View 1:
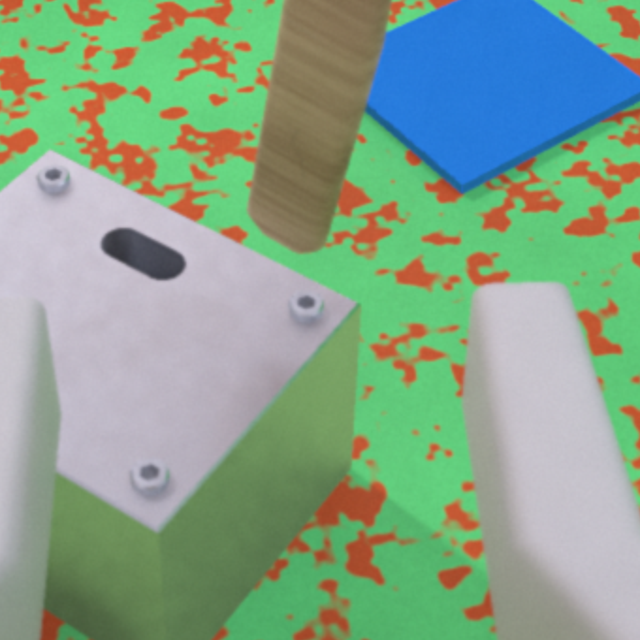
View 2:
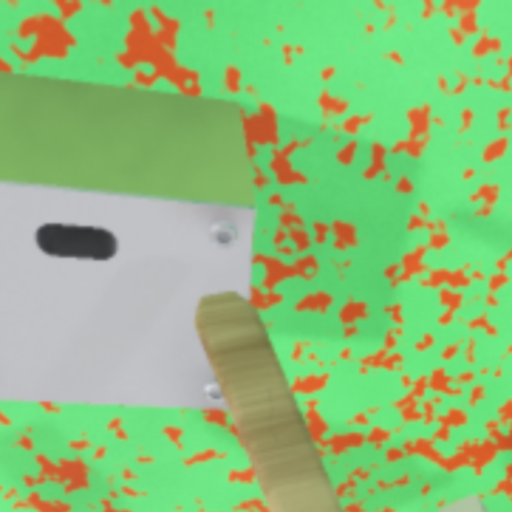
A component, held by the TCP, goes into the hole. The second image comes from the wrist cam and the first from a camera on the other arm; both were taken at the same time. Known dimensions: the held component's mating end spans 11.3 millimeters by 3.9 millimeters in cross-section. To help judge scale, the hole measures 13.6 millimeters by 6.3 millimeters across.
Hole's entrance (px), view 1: (143, 253)
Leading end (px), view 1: (283, 236)
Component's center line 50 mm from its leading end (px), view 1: (331, 31)
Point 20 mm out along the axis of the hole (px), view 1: (135, 148)
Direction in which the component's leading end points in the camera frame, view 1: [-0.09, 0.44, 0.89]
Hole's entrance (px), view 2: (77, 242)
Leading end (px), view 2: (218, 298)
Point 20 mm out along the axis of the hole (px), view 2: (76, 311)
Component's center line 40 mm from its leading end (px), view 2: (298, 492)
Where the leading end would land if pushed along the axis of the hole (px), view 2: (212, 246)
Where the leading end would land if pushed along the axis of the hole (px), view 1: (282, 316)
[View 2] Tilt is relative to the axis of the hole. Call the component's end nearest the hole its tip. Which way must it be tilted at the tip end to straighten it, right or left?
right
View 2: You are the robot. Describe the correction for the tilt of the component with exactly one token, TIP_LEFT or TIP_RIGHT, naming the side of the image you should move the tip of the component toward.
TIP_RIGHT
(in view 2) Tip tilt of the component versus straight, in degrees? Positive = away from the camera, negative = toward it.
-14.5°
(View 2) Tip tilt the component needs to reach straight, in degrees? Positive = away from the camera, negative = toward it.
+14.5°
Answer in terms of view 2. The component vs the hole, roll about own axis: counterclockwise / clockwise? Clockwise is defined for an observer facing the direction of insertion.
Counterclockwise
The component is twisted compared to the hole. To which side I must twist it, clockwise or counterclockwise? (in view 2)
Clockwise
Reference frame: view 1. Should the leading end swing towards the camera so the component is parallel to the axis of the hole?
Yes
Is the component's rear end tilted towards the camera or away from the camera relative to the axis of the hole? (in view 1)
Towards
